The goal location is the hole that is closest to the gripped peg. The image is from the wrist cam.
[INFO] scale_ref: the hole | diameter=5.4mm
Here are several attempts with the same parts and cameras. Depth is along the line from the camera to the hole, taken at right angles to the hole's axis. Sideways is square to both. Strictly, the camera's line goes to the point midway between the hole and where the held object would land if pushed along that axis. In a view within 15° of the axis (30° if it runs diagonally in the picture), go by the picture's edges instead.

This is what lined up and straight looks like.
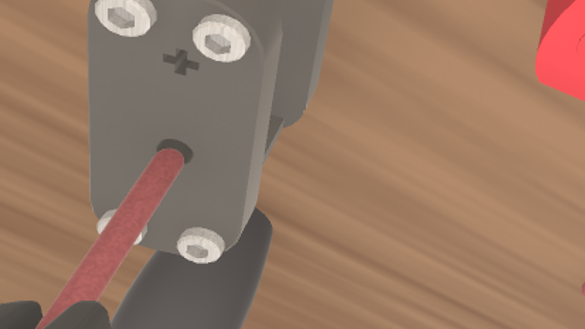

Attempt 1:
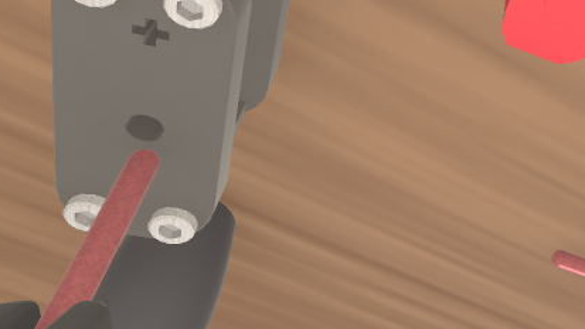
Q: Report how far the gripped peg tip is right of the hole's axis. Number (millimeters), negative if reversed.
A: 2
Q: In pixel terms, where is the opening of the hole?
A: [144, 128]
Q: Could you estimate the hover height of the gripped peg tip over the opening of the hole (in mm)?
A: 2

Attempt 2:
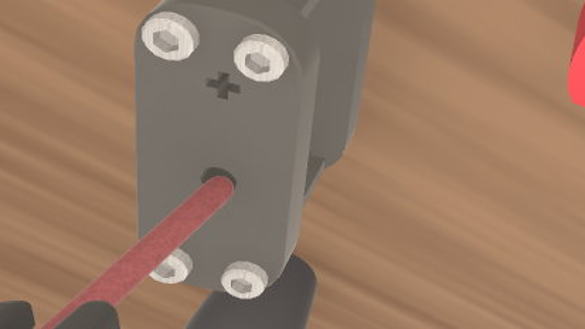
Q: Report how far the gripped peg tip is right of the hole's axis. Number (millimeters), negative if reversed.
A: 1
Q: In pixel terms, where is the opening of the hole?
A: [218, 180]
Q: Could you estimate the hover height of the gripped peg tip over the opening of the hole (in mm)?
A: 0

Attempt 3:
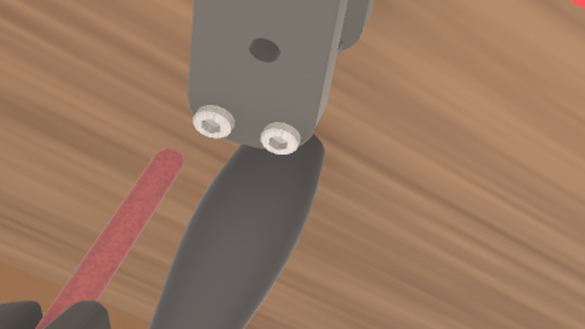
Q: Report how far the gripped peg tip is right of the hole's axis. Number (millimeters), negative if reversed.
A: -3
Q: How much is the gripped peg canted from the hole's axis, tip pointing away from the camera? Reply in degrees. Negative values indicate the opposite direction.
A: 0.0
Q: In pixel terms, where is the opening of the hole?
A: [264, 50]
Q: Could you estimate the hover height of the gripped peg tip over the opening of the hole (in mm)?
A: 25

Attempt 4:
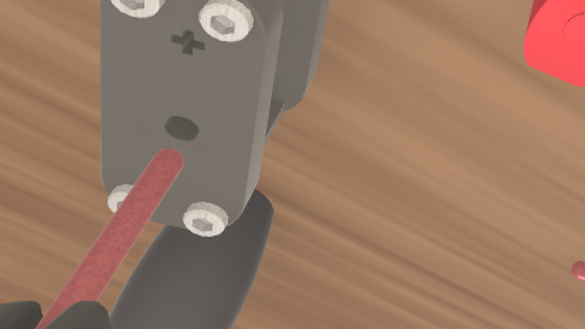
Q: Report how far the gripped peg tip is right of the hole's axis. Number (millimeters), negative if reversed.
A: 1
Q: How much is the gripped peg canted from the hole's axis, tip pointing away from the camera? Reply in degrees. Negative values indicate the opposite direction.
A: 0.0
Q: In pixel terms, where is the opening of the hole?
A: [181, 128]
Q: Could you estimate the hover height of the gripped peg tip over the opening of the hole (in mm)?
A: 7

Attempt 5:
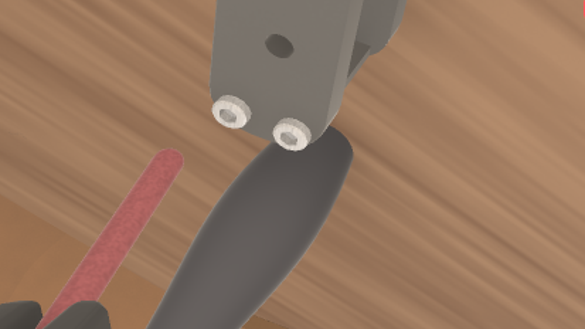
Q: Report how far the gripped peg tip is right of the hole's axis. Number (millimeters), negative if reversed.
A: -1
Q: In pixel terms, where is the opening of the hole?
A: [279, 46]
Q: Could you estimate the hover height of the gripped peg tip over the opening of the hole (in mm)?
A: 30

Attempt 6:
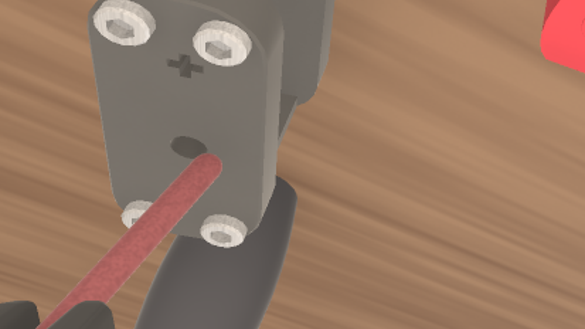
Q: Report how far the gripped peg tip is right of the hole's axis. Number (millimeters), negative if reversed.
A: 4
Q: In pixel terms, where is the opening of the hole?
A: [188, 147]
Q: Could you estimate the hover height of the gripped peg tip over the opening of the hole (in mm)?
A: 2
